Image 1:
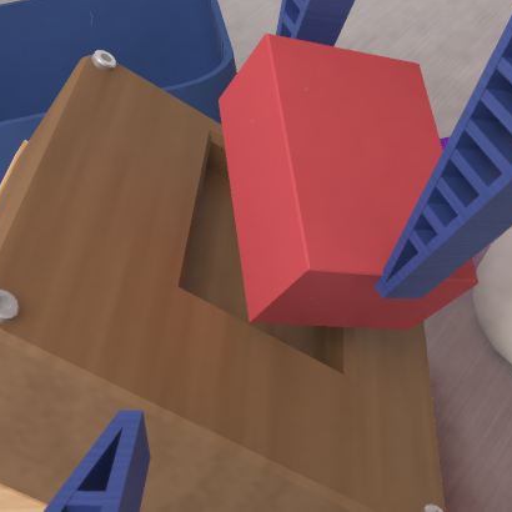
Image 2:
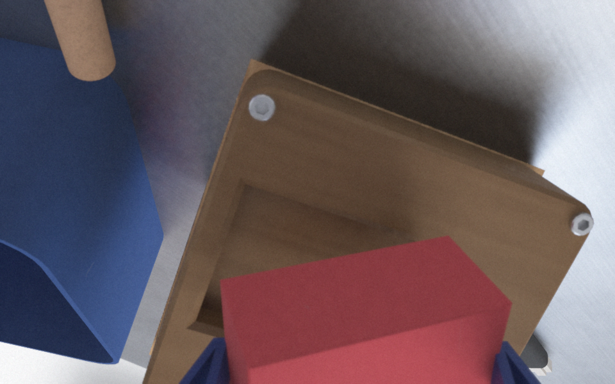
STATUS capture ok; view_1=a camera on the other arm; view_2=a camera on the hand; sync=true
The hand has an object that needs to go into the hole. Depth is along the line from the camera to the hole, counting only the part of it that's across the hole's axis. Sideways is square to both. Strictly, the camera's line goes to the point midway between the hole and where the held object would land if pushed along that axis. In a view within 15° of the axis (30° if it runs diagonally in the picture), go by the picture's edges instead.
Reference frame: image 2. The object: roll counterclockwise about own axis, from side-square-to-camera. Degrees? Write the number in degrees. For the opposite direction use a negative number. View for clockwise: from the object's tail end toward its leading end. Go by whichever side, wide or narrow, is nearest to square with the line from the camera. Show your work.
Across its leading end, its midline runs from [227, 345] to [435, 298]
Square to the camera, that would run from [238, 375] to [433, 267]
So it's rolled about 23° clockwise
Final answer: -23
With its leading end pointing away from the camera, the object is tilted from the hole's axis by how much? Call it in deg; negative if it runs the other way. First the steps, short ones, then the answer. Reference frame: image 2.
Leading end at [337, 320]
20 mm back along its center line: [368, 378]
If it were straight, that would be at [347, 368]
The difference has a component of 17.4 px away from the camera
At about 3.66 px/mm, that's 17.4 / 3.66 = 4.8 mm
Its tail end leans asin(4.8 / 20) = 14° that way, so its leading end points toward the camera
Final answer: -14
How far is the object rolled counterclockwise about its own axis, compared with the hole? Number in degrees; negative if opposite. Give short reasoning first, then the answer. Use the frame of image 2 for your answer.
Across its leading end, its midline runs from [227, 345] to [435, 298]
Matched to the hole, that would run from [233, 309] to [423, 330]
So it's rolled about 23° counterclockwise
Final answer: 23
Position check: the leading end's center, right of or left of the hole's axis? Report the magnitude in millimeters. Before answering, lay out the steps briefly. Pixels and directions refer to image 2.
Leading end at [337, 320], hole at [321, 290]
Gap along the axis ≈ 14.8 mm
Pushed straight in, it lands at [330, 292]
Its miss has a component of 8.6 px right
Scale that way ≈ 3.54 px/mm
Offset = 8.6 / 3.54 = 2.4 mm
Final answer: Right, 2.4 mm
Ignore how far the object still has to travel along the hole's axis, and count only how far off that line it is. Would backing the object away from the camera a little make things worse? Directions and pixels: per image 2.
Yes
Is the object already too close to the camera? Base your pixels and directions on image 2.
No
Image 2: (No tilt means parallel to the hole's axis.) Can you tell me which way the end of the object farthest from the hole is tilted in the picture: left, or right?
Right
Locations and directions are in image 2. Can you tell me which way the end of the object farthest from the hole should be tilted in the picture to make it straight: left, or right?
Left
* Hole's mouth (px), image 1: [276, 244]
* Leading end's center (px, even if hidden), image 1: [311, 213]
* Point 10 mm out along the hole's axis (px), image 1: [299, 218]
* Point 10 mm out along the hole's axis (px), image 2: [325, 308]
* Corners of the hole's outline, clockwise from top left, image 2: [245, 186], [449, 254], [387, 379], [194, 324]
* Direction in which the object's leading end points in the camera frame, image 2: [-0.32, -0.49, 0.81]
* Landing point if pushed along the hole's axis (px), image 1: [276, 251]
